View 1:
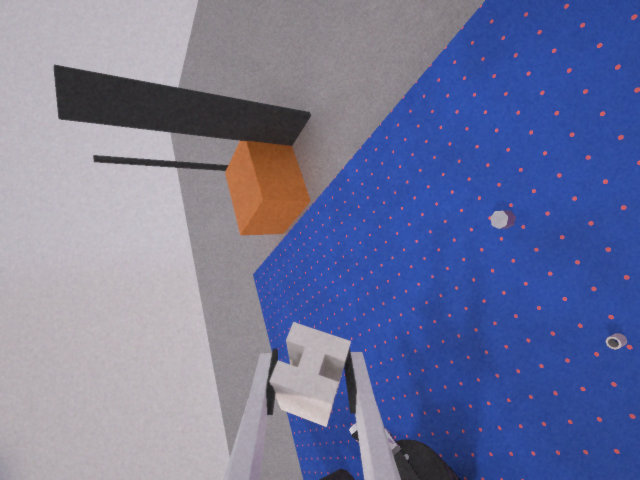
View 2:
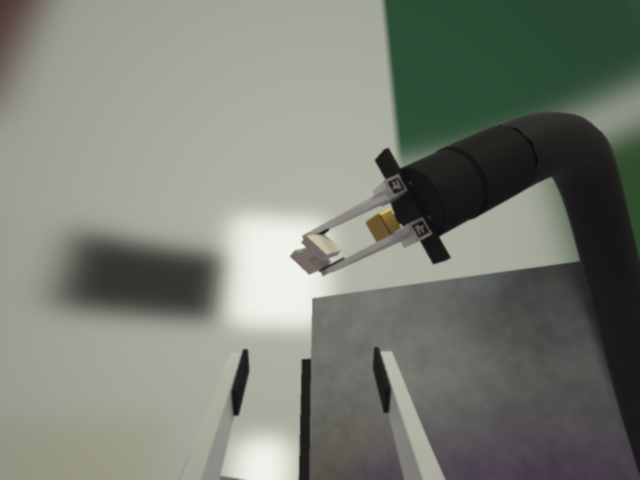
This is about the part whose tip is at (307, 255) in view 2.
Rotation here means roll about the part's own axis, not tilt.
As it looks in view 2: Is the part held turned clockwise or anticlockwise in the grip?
Anticlockwise
